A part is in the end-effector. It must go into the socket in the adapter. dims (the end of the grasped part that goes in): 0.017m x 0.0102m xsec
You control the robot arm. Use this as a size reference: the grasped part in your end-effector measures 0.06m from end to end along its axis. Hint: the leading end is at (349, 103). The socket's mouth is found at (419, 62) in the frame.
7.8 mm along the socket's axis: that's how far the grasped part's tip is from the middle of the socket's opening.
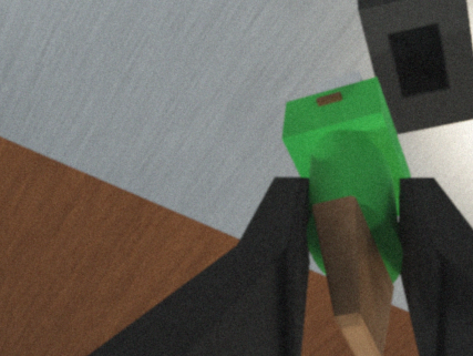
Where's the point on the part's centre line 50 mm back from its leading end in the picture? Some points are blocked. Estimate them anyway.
(356, 281)
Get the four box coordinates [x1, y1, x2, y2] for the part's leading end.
[318, 70, 378, 134]
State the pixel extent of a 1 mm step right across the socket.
4.2
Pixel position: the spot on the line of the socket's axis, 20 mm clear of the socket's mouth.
(432, 110)
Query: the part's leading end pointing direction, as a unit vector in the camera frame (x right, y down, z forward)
[0.05, -0.54, 0.84]
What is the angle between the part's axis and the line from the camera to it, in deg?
35°
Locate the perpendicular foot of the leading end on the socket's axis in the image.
(423, 80)
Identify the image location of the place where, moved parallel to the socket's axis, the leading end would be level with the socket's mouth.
(348, 85)
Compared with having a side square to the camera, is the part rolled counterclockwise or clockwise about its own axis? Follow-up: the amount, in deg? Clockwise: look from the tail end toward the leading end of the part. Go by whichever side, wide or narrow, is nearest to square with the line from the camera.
Counterclockwise, 16°
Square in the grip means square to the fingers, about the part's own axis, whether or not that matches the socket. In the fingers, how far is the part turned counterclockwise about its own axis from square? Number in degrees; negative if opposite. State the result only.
18
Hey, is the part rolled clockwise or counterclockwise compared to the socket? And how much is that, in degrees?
Counterclockwise, 4°
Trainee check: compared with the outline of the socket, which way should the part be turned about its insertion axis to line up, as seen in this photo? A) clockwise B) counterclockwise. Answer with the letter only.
A
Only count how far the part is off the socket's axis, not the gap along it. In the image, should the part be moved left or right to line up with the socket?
Right
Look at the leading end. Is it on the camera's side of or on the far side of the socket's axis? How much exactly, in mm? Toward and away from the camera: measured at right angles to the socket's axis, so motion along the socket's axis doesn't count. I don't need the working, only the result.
Far side, 3.6 mm
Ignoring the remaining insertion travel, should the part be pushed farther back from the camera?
No.
